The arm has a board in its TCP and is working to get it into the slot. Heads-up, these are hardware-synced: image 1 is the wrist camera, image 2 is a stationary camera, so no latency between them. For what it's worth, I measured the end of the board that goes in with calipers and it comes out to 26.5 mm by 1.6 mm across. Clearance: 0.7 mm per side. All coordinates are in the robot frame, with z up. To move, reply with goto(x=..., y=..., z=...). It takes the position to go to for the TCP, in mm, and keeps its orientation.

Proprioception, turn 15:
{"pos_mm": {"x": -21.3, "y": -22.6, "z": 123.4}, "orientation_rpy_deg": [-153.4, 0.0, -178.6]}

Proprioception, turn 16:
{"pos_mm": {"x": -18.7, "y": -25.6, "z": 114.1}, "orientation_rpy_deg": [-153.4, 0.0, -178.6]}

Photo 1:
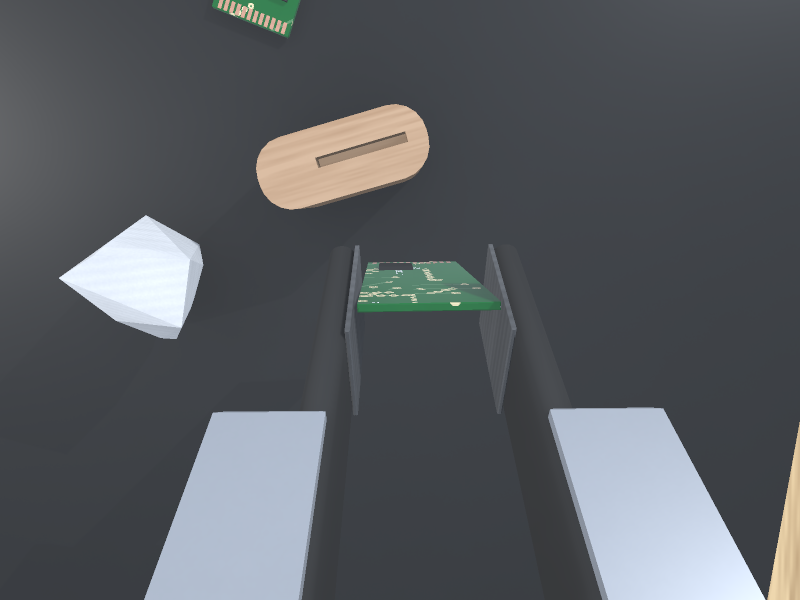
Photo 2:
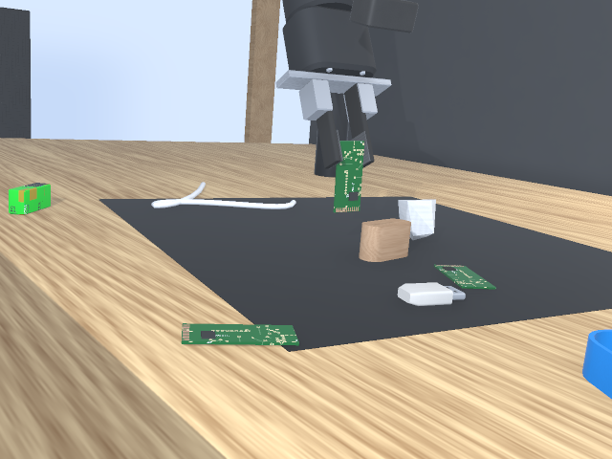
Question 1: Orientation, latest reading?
[-153.4, 0.0, -178.6]
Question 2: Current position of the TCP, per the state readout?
{"x": -18.7, "y": -25.6, "z": 114.1}
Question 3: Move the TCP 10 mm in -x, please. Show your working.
Now at {"x": -18.7, "y": -25.6, "z": 114.1}
Move by {"x": -10.0, "y": 0.0, "z": 0.0}
x: -18.7 - 10.0 = -28.7
y: -25.6 + 0.0 = -25.6
z: 114.1 + 0.0 = 114.1
Answer: goto(x=-28.7, y=-25.6, z=114.1)
